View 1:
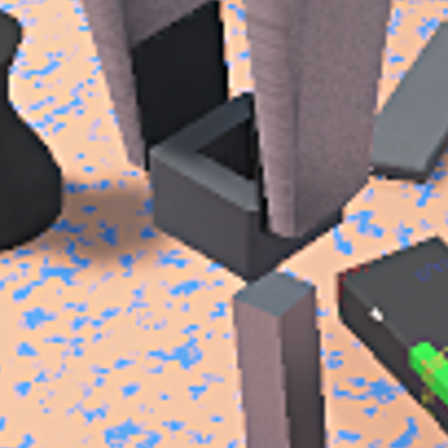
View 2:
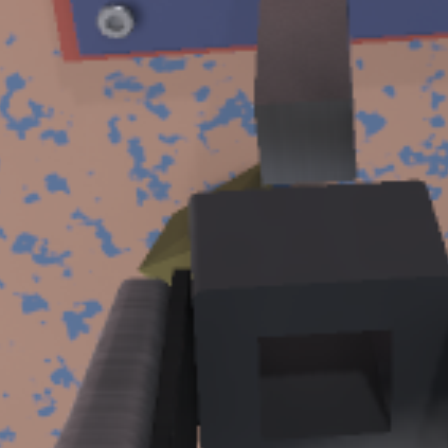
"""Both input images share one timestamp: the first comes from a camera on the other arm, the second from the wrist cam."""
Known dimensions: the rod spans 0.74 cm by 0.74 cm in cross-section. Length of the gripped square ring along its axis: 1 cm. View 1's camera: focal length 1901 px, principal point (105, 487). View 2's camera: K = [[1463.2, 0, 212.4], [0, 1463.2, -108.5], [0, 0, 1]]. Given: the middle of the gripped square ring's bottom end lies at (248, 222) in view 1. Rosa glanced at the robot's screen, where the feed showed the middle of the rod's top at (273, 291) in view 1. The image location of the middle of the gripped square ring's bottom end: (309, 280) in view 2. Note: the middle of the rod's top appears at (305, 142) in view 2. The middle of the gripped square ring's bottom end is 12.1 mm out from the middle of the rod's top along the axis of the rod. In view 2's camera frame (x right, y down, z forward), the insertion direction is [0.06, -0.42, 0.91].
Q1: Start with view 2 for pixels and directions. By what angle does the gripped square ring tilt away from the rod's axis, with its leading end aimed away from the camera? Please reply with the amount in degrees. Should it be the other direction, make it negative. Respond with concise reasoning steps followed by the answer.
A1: Leading end at (309, 280)
10 mm back along its center line: (325, 380)
If it were straight, that would be at (309, 382)
The difference has a component of 1.8 px closer to the camera
At about 11.95 px/mm, that's 1.8 / 11.95 = 0.2 mm
Its tail end leans asin(0.2 / 10) = 1° that way, so its leading end points farther from the camera
=> +1

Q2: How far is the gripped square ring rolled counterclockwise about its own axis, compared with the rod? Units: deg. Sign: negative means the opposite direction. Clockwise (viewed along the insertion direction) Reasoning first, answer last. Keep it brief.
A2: Across its leading end, its midline runs from (192, 287) to (424, 273)
Matched to the rod, that would run from (193, 293) to (424, 267)
So it's rolled about 4° clockwise
=> -4

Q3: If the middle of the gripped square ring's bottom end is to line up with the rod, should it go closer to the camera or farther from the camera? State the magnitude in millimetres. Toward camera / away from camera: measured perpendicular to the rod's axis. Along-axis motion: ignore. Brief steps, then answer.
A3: View 2: leading end at (309, 280), rod at (305, 142)
View 1: leading end at (248, 222), rod at (273, 291)
Let g be the gap along the axis, d the offset away from view 2's camera, and s the offset to the right in view 2
s ≈ 0.2 mm
In view 2 it looks 9.6 mm out along the axis: 0.57 g + 0.82 d = 9.6
In view 1 it looks 8.2 mm out along the axis: 0.8 g - 0.41 d - 0.43 s = 8.2
Solving: g = 12.1 mm, d = 3.3 mm
=> Closer, 3.3 mm

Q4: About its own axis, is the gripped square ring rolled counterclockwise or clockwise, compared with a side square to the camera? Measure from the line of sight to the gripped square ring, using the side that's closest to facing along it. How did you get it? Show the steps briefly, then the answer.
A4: Across its leading end, its midline runs from (192, 287) to (424, 273)
Square to the camera, that would run from (194, 298) to (424, 262)
So it's rolled about 7° clockwise
=> Clockwise

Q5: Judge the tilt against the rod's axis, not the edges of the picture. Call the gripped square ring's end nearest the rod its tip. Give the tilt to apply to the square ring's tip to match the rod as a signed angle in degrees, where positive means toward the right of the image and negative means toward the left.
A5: +6°

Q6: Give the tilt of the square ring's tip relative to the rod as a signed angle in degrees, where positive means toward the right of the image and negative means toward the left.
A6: -6°

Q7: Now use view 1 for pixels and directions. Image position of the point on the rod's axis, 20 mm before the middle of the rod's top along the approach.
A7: (261, 151)

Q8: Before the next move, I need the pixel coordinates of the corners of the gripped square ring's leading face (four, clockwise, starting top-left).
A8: (148, 225), (245, 163), (347, 220), (251, 287)

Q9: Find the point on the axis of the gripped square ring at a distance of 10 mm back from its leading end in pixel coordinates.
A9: (248, 152)

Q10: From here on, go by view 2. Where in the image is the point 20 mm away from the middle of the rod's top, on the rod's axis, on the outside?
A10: (305, 320)

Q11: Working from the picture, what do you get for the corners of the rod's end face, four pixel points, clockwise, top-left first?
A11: (253, 104), (351, 99), (357, 180), (262, 185)

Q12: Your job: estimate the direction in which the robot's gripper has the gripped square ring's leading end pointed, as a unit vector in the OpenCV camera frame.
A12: [-0.04, -0.40, 0.91]

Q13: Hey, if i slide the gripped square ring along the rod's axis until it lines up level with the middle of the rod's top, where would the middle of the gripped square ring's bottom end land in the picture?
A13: (309, 178)

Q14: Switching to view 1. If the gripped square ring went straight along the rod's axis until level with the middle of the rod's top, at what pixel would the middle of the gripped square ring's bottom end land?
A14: (255, 305)
